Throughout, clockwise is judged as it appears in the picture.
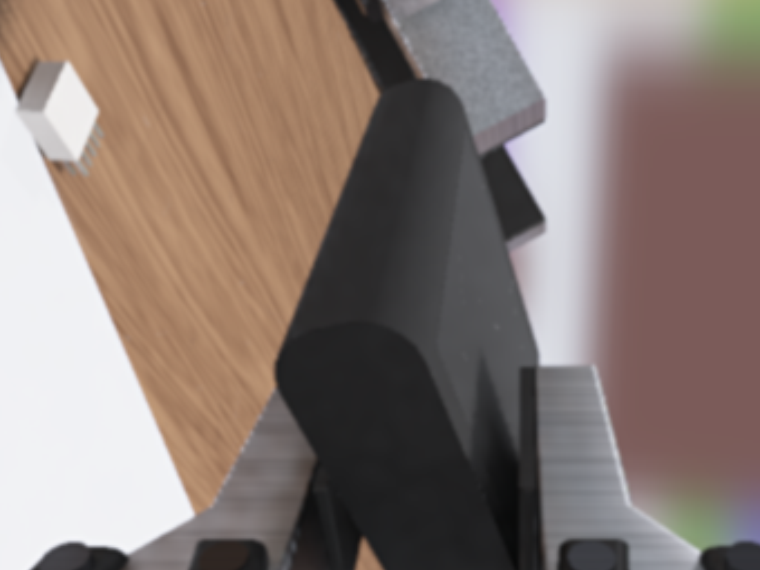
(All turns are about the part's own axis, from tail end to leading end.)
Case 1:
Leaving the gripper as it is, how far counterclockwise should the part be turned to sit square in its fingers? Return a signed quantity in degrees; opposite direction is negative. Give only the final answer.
-15
